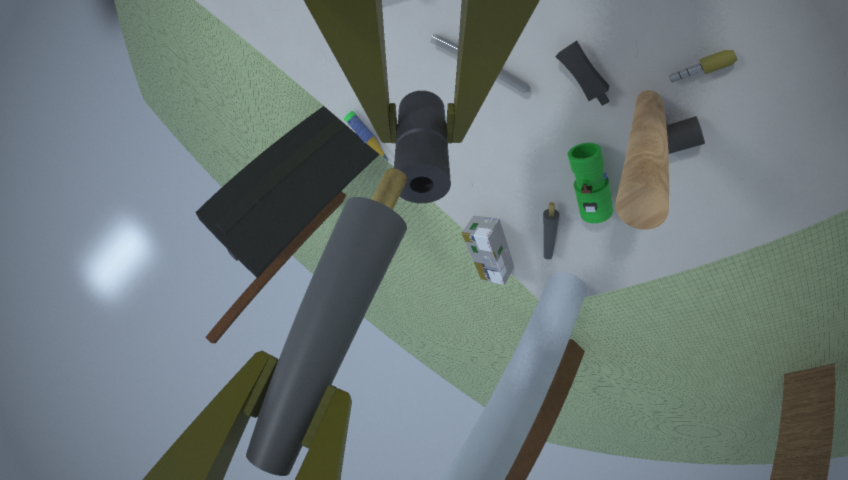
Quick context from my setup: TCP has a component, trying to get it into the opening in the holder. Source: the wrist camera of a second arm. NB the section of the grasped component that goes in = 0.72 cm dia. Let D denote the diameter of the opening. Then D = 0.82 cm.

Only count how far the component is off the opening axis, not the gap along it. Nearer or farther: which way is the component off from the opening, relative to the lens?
Nearer
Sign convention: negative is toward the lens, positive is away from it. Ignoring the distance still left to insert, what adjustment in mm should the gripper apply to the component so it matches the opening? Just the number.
8.7
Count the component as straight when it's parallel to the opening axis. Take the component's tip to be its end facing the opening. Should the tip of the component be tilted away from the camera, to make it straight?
Yes
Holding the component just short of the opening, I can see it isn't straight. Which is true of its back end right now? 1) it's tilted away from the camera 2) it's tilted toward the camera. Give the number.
1
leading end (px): [396, 175]
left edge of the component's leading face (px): [386, 171]
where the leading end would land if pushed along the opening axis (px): [397, 165]
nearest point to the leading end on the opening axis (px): [421, 194]
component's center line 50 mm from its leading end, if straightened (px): [387, 335]
